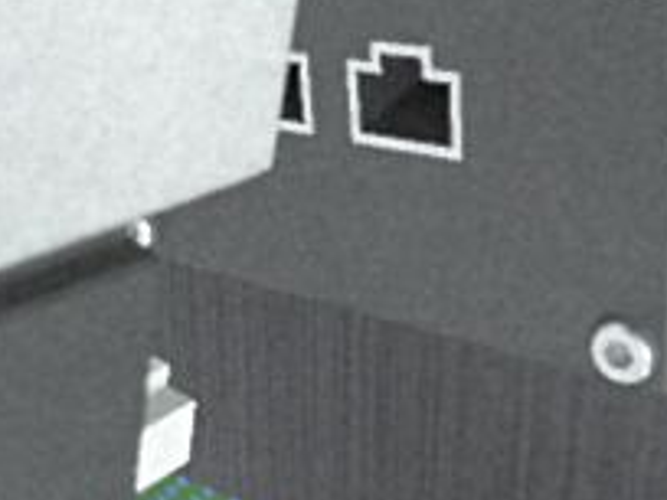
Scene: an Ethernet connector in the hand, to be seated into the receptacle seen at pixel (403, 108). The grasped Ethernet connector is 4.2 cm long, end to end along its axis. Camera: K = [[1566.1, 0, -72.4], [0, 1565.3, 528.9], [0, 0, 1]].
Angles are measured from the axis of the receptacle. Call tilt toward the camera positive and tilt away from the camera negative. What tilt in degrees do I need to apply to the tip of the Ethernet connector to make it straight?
+6°
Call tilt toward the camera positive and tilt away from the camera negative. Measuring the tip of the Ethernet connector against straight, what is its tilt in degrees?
-6°
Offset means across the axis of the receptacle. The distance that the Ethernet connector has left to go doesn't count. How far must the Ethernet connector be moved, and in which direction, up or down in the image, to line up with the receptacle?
12.7 mm up
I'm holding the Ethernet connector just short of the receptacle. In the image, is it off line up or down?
down
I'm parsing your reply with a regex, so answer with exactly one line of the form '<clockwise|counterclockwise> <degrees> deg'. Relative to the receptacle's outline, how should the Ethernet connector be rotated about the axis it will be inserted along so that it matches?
counterclockwise 13 deg
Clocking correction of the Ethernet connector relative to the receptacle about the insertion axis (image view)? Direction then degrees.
CCW 13 deg
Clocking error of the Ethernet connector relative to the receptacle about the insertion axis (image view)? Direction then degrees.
CW 13 deg
